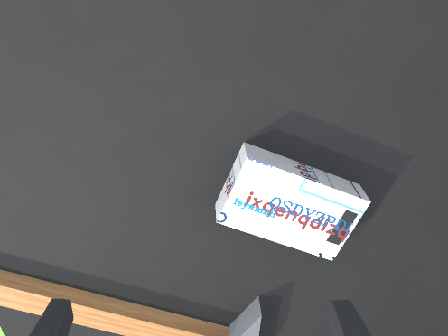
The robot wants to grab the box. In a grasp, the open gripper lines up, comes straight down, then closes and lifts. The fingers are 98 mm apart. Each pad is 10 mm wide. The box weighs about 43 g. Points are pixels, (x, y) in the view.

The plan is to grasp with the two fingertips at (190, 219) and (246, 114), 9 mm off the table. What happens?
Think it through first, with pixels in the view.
Way in: clear.
Between the pads: nothing. They close 5 mm to the side of it.
Answer: The fingers miss it, and close on air.
